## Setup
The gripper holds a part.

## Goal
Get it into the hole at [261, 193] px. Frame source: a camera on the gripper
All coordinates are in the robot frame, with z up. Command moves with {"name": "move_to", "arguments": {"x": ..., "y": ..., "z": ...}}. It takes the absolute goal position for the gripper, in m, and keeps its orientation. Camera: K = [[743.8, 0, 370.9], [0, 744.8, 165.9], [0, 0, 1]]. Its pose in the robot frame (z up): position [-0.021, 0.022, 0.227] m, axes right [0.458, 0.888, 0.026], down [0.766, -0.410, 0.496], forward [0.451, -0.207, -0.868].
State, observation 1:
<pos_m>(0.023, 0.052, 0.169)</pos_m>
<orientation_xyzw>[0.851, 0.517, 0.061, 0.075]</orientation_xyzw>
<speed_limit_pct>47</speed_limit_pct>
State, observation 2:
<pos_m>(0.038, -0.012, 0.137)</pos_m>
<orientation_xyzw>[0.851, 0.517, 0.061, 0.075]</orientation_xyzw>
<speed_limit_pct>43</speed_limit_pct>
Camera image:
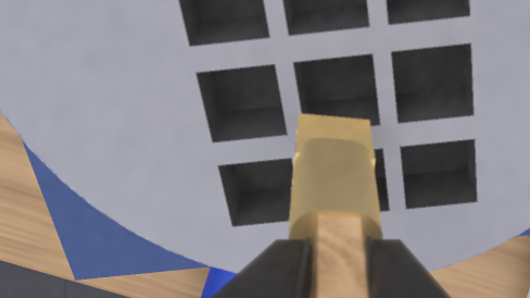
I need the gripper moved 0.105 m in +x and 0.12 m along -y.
{"name": "move_to", "arguments": {"x": 0.143, "y": -0.132, "z": 0.137}}

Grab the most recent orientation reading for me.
[0.851, 0.517, 0.061, 0.075]
